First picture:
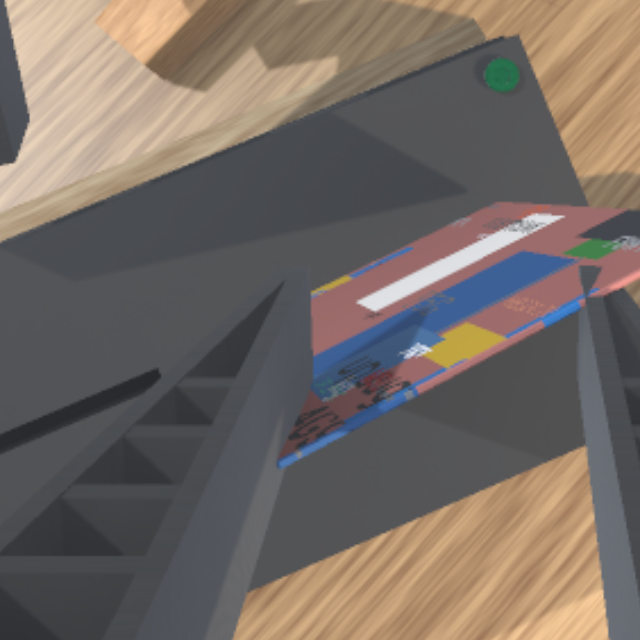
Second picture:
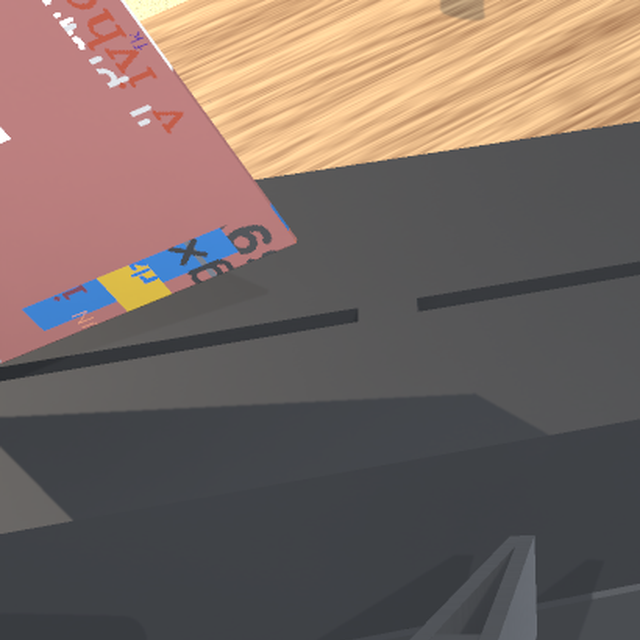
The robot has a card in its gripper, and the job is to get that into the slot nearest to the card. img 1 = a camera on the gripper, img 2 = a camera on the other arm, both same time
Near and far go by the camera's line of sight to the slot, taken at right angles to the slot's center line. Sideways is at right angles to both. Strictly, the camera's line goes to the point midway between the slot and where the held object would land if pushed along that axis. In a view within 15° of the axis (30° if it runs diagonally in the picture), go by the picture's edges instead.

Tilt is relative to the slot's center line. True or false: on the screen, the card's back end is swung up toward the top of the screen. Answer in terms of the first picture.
True
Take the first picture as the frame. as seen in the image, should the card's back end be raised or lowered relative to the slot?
it should be lowered.
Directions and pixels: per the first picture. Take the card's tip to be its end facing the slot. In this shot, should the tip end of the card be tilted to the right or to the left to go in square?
It should be tilted to the right.
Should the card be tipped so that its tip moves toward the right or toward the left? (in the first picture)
Its tip should move toward the right.
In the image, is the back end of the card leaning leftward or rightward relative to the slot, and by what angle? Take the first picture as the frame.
Rightward, 14°
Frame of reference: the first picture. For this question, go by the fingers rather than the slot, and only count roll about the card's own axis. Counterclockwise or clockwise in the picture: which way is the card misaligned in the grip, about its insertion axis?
counterclockwise
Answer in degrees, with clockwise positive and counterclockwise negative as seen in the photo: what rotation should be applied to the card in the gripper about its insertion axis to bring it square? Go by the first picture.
+25°
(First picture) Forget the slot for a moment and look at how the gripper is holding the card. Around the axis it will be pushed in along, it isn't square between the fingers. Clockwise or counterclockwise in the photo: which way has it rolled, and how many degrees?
counterclockwise, 25 degrees
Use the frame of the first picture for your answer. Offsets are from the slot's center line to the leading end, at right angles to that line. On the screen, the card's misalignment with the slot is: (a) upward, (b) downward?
(a) upward
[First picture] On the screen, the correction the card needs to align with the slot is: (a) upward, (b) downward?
(b) downward
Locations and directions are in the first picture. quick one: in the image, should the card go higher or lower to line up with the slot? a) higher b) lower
b
